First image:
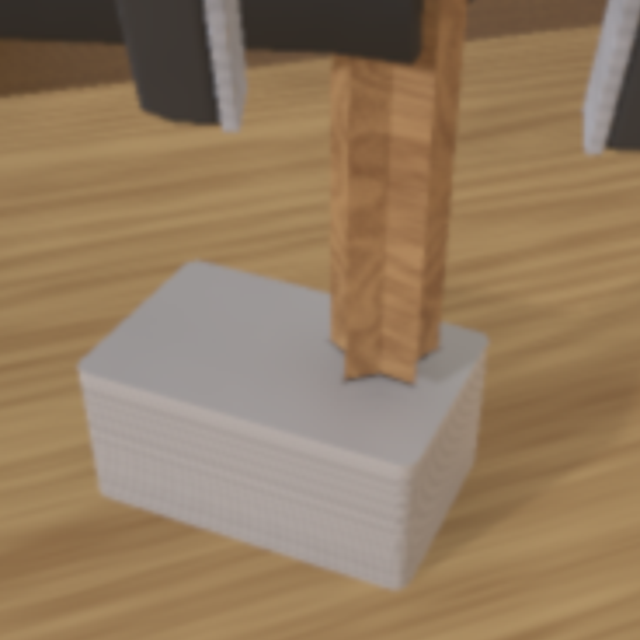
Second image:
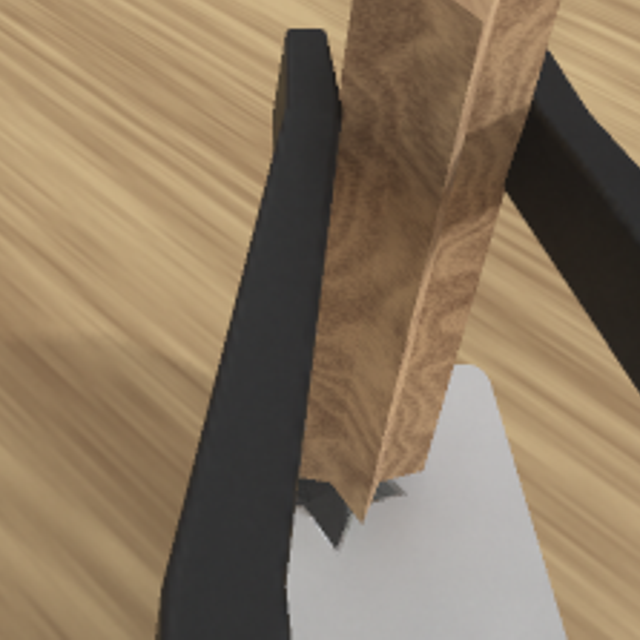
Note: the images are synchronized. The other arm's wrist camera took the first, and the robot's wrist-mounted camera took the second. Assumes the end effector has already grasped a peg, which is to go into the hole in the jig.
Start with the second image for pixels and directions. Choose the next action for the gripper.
Move the peg 4.0 mm left and 3.3 mm toward the camera. Then slide it straight in.
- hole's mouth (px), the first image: [383, 355]
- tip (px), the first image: [383, 353]
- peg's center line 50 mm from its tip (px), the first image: [391, 169]
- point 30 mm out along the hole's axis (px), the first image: [387, 252]
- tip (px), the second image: [349, 450]
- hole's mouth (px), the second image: [325, 470]
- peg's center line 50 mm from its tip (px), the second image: [382, 294]
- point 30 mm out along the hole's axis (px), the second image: [340, 385]
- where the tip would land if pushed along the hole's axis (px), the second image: [347, 461]
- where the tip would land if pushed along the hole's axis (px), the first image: [382, 366]
